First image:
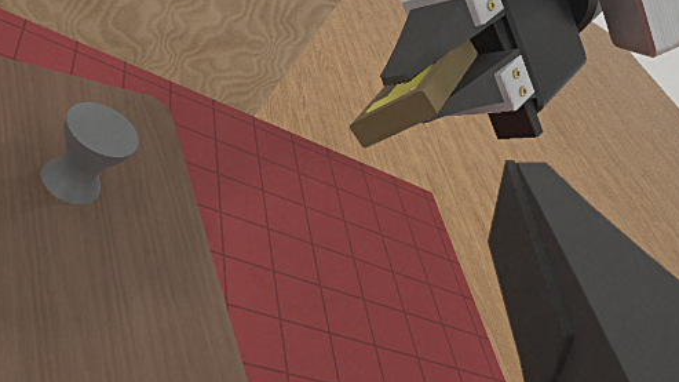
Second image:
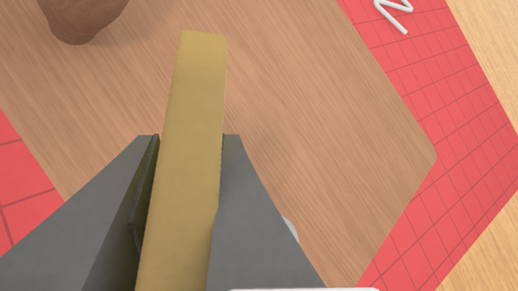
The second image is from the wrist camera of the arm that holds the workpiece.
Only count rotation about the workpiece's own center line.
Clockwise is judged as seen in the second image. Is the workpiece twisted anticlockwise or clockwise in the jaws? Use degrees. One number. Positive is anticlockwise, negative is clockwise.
-11

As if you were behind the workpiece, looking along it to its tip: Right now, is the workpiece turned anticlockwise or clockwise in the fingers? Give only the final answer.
Clockwise

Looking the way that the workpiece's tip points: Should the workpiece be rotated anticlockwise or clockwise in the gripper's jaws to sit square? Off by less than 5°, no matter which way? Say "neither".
Anticlockwise
